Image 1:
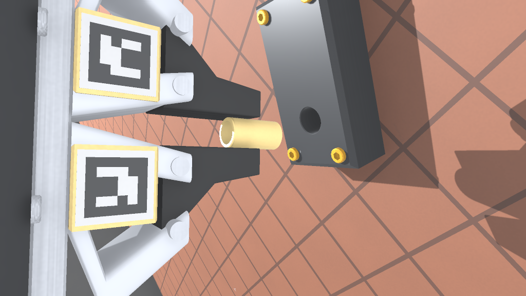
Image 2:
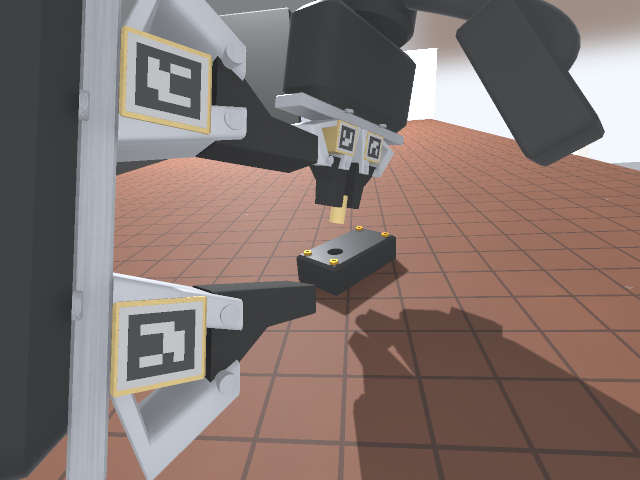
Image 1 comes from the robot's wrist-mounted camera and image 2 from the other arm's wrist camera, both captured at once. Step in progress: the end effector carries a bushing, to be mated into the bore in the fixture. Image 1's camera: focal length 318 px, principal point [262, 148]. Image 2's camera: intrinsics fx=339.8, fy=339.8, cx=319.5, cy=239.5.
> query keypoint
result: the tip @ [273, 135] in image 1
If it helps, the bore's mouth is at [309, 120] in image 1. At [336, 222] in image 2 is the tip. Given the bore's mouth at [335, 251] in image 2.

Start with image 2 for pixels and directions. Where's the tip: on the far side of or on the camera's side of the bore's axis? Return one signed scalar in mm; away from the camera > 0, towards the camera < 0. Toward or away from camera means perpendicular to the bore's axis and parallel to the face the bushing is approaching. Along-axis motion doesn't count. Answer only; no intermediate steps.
-2.1

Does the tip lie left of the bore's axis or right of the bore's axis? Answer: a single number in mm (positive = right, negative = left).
2.1

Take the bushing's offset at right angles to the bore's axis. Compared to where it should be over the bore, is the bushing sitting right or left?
right

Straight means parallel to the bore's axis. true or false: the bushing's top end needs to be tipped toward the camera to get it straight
true

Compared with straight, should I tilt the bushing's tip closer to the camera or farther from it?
Farther from the camera.

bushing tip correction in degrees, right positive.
11.5

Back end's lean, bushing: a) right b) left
a
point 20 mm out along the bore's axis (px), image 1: [269, 135]
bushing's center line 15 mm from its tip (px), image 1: [233, 133]
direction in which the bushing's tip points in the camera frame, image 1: [0.81, 0.03, 0.58]
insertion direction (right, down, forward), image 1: [0.76, -0.29, 0.58]
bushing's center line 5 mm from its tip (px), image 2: [337, 214]
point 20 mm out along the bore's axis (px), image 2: [333, 222]
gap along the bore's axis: 20.7 mm
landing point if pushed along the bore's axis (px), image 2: [338, 252]
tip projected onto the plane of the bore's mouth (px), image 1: [315, 120]
